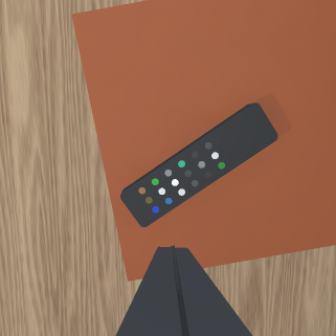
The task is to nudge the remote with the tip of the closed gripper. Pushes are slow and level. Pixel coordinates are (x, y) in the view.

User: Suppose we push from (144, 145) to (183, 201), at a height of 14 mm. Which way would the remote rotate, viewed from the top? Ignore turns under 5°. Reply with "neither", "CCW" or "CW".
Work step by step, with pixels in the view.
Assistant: In the view, it goes mostly down.
The center of mass is at (197, 165).
The push's line passes left of the center of mass.
Pushing down, left of the center of mass, turns it counterclockwise.
Answer: CCW
